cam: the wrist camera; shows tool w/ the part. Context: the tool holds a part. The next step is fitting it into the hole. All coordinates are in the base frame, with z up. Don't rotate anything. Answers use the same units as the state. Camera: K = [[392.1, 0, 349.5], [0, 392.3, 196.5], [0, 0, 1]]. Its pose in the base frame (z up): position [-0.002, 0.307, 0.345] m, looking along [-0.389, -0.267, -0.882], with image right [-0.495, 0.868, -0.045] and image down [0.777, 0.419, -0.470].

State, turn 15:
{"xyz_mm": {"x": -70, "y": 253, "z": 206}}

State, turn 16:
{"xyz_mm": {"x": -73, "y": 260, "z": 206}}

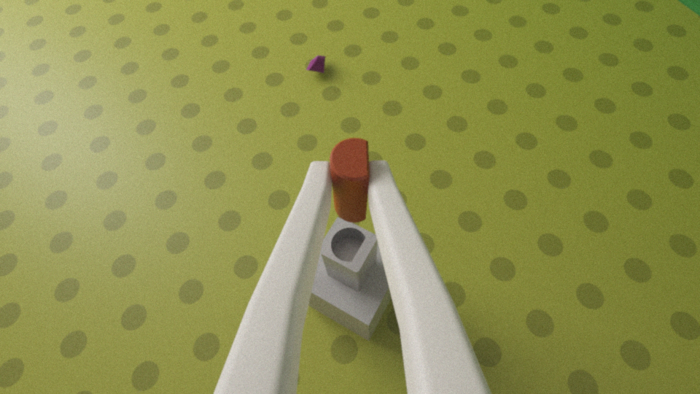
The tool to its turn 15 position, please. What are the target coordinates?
{"x": -70, "y": 253, "z": 206}

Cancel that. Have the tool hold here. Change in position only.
{"x": 0, "y": 0, "z": 0}

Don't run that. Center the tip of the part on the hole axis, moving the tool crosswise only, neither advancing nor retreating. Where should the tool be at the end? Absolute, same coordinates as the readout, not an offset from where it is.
{"x": -69, "y": 257, "z": 206}
